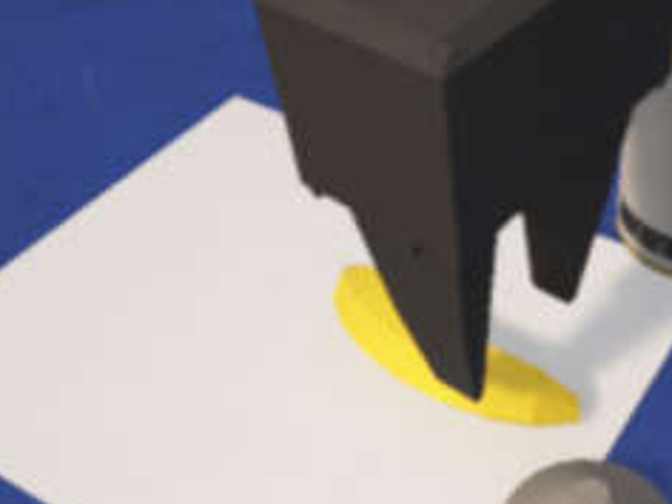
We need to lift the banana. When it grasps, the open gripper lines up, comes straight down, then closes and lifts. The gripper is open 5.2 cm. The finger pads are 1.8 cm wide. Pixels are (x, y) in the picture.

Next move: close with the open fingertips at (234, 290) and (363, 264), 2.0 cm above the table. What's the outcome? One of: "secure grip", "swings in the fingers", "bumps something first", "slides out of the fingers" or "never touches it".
bumps something first
